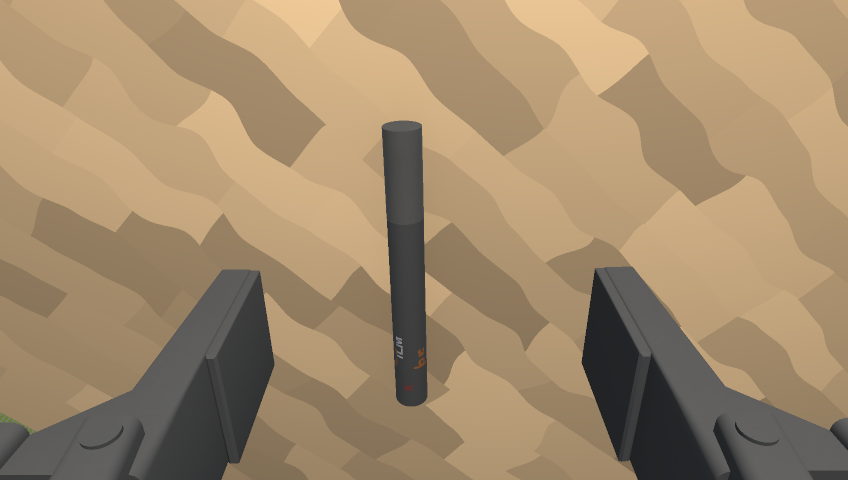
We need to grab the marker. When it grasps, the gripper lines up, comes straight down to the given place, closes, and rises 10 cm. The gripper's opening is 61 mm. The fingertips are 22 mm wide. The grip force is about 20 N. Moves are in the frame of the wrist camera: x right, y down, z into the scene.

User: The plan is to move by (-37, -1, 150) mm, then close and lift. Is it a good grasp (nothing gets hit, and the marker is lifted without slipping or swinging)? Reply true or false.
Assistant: false
